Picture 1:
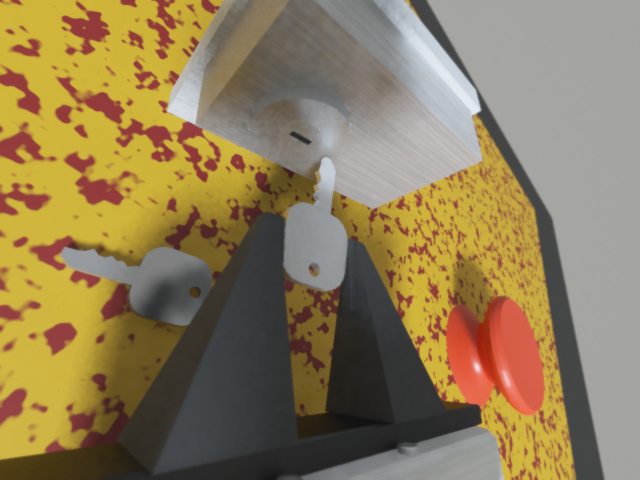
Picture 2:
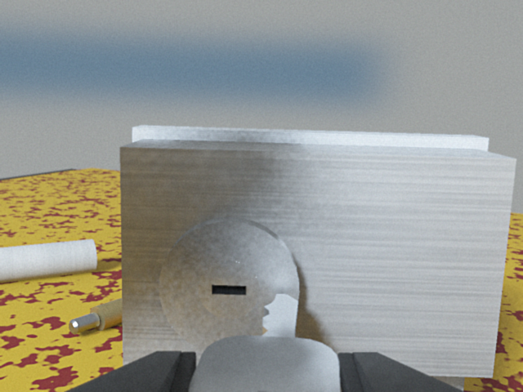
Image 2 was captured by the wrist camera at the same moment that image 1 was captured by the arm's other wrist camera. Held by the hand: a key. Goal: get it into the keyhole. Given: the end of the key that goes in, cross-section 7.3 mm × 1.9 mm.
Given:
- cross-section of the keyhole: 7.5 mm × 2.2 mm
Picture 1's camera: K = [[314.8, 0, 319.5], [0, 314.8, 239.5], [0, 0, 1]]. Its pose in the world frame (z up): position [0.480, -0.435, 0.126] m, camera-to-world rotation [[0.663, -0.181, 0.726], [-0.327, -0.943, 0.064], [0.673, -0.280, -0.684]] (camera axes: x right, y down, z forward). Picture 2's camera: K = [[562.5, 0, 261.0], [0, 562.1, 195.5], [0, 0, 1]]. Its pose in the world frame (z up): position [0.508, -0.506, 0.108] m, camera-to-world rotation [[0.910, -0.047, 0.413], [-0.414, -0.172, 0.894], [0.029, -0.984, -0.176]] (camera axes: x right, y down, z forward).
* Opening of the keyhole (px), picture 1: (300, 138)
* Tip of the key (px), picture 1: (326, 159)
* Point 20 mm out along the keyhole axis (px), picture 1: (300, 196)
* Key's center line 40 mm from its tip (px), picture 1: (309, 279)
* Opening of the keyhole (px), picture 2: (229, 289)
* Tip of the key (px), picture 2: (281, 298)
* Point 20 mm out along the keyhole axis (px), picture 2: (221, 327)
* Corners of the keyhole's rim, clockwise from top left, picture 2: (211, 284), (246, 285), (246, 295), (211, 294)
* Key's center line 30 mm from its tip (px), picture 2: (267, 379)
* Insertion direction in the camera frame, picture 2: [0.01, -0.18, 0.98]
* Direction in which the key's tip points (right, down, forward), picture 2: [0.11, -0.26, 0.96]
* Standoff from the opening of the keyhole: 1.9 mm
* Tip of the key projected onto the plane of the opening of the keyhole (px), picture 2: (281, 295)
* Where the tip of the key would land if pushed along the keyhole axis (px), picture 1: (326, 154)
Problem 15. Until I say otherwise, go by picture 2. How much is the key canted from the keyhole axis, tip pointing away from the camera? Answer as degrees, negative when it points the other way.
-5.6
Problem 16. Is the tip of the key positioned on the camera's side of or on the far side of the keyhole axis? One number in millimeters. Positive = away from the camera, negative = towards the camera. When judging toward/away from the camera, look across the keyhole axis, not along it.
0.5
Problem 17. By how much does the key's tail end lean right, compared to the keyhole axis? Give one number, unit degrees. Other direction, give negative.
-5.6
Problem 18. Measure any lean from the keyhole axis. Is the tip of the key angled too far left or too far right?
Too far right
